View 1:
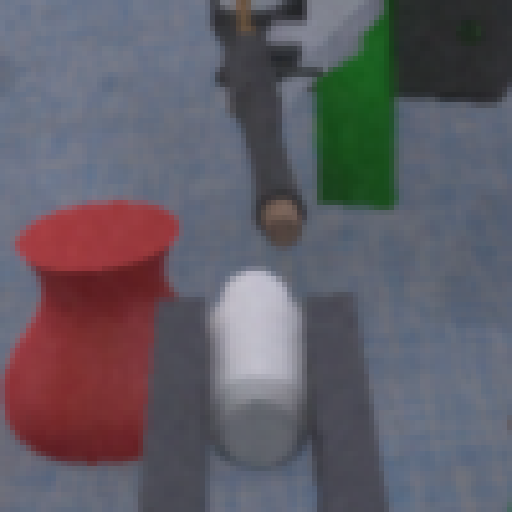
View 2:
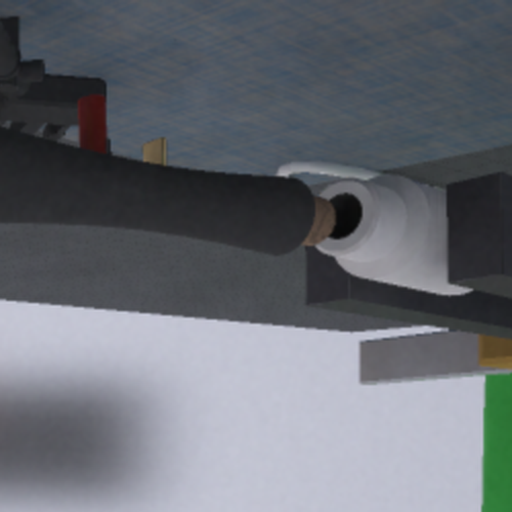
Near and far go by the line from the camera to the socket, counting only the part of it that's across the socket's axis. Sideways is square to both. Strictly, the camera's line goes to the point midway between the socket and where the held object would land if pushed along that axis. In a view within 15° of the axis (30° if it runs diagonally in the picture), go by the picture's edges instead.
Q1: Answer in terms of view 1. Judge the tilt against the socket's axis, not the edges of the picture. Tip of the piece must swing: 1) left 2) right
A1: 1

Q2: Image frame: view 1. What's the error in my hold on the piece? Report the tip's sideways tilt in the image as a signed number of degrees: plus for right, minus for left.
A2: 4°

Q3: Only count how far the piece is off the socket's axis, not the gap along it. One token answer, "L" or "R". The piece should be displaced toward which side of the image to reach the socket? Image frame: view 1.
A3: L

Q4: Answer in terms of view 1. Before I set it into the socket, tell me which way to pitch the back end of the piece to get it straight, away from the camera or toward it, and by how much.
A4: Away from the camera by 3°

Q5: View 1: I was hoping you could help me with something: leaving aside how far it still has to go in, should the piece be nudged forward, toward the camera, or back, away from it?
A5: back

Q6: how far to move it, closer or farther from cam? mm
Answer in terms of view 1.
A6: farther, 2.9 mm

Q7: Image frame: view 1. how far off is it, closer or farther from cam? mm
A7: closer, 2.9 mm
